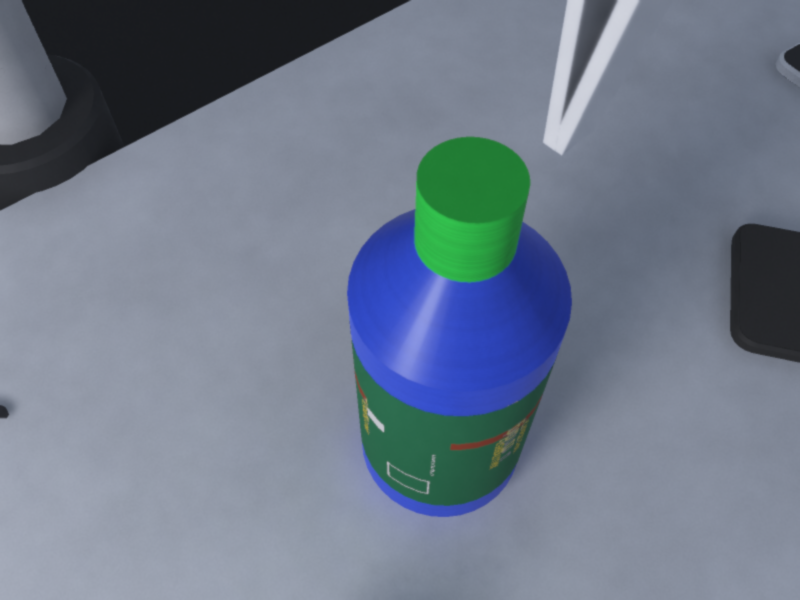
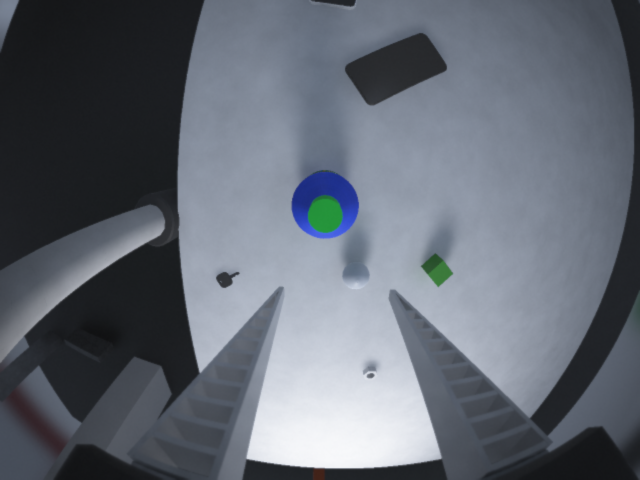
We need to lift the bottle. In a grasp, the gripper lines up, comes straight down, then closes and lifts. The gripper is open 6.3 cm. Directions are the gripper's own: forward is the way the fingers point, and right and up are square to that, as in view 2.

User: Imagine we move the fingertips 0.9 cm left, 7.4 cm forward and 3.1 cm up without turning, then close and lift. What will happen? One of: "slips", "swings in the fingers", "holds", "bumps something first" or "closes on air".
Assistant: holds
